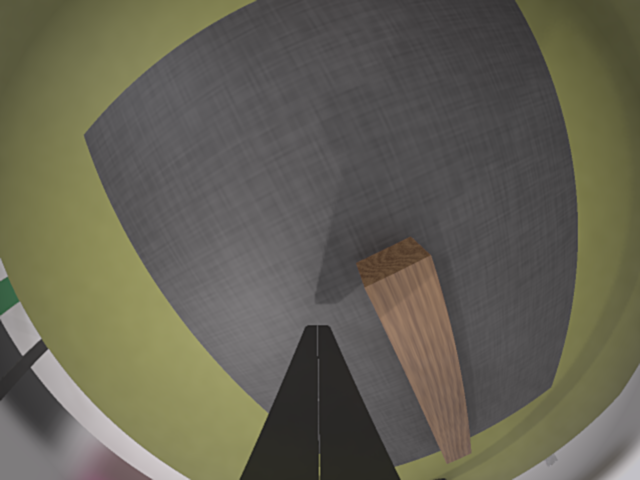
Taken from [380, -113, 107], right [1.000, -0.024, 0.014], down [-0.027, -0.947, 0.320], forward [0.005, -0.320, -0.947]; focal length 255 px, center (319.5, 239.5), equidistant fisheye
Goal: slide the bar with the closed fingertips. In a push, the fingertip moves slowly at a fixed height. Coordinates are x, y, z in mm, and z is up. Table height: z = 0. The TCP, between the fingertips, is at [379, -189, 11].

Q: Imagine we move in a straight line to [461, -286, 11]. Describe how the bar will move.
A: It slides along with almost no turn.

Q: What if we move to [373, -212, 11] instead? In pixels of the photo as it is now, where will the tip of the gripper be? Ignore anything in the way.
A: [307, 361]

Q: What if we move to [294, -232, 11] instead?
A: [183, 375]

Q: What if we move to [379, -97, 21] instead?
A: [310, 109]
